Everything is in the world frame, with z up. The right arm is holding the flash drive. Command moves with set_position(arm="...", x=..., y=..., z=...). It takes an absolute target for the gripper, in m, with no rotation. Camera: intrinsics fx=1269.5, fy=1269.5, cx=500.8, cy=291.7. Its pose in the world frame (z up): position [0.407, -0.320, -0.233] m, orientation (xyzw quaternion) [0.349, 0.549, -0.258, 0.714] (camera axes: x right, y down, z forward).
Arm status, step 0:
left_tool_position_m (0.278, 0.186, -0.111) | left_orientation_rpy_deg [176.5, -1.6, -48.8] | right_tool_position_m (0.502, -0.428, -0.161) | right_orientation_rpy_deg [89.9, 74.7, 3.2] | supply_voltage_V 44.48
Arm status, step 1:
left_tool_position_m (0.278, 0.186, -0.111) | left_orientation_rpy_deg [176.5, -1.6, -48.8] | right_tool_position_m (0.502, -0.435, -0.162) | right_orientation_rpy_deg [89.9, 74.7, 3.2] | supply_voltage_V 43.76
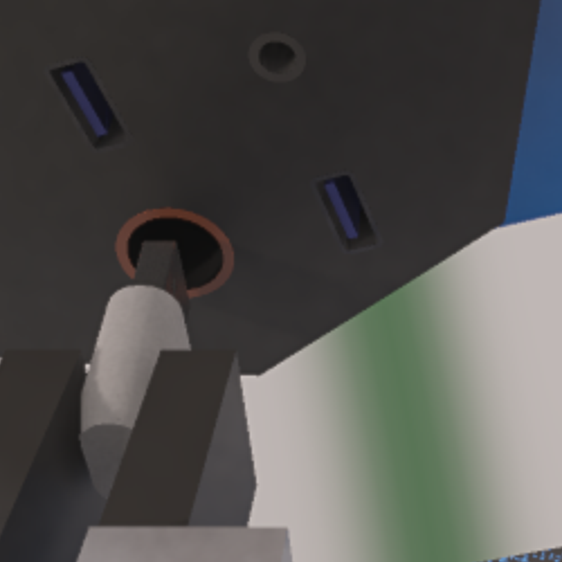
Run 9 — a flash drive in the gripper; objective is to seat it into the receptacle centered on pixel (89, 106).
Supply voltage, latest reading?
43.76 V
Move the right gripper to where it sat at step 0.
set_position(arm="right", x=0.502, y=-0.428, z=-0.161)
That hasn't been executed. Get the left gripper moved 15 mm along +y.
set_position(arm="left", x=0.278, y=0.201, z=-0.111)
